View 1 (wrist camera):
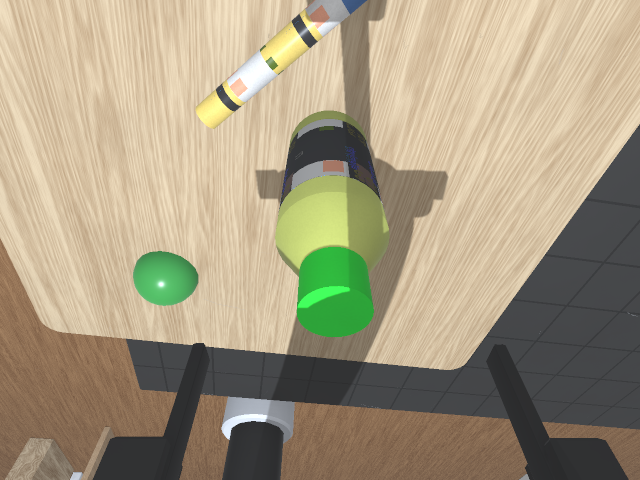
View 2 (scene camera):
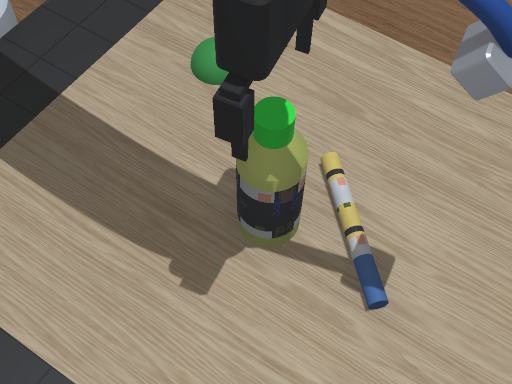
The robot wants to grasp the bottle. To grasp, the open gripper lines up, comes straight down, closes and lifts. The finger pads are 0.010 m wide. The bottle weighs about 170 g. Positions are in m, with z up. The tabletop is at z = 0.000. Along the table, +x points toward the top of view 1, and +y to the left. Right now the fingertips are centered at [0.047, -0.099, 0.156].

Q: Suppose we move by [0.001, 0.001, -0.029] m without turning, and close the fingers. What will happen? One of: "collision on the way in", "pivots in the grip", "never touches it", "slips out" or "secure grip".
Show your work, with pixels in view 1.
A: Open fingertips: [223, 284] and [460, 285]
Their height above the table: 0.128 m
Way in: clear.
The fingers overlap it by 0.013 m from their tips.
Width at the pads: 0.027 m
Once gripped, the pads press on it head-on.
Weight: about 170 g
Center of mass: [330, 196], 0.002 m horizontally from the middle of where it's gripped
The pads can hold that.
Answer: secure grip

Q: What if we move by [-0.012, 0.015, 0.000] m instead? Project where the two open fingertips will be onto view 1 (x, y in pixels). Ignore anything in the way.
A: [172, 370] and [437, 371]

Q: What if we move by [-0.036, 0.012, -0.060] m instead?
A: [225, 292] and [402, 293]

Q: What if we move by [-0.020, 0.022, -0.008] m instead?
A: [166, 364] and [409, 365]

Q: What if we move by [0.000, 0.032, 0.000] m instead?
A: [111, 350] and [391, 351]
